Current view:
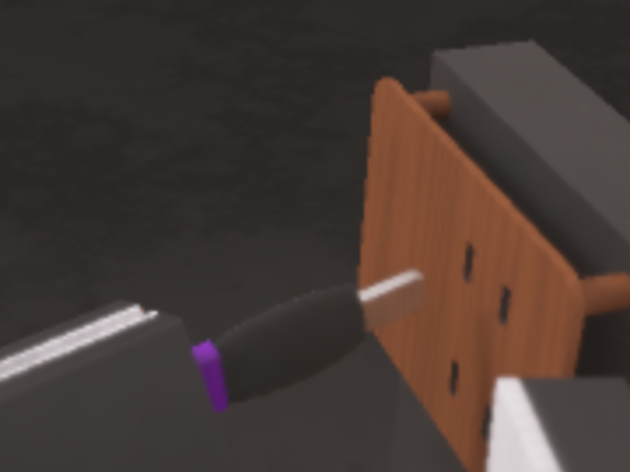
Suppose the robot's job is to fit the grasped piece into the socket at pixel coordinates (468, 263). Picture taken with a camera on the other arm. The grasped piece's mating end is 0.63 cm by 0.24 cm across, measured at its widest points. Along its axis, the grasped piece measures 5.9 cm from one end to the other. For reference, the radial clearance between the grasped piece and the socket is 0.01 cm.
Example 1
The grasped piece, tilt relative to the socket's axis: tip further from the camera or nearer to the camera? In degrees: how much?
Further, 2 degrees
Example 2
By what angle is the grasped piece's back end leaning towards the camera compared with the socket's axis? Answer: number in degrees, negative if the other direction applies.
2
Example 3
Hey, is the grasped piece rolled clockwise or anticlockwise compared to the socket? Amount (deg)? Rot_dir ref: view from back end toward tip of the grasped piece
Unclear from this view: probably between 17 degrees clockwise and 22 degrees anticlockwise. I'd look again from closer, or from another side.
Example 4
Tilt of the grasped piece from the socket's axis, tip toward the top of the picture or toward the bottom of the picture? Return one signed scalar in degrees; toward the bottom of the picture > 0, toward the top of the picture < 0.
-14
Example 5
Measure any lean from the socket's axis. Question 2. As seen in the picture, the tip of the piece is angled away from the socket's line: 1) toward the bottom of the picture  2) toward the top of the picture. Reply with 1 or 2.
2
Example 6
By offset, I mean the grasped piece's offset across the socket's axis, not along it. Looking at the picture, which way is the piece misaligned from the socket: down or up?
Down
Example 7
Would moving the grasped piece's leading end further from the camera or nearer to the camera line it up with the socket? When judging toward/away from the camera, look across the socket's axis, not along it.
Further
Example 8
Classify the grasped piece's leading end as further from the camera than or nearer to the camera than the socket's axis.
Nearer
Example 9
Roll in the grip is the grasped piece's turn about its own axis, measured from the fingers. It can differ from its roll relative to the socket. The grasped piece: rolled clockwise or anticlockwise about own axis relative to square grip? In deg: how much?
Can't tell exactly from this view: somewhere between 60 degrees clockwise and 21 degrees clockwise. A closer look or another angle would help.
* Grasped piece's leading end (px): x=421, y=287
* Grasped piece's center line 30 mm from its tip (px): x=246, y=362
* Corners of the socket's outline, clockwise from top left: x=467, y=240, x=474, y=248, x=469, y=285, x=463, y=276
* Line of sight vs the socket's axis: 66 degrees
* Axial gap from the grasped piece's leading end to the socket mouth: 10.0 mm
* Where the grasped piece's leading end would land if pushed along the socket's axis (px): x=482, y=278
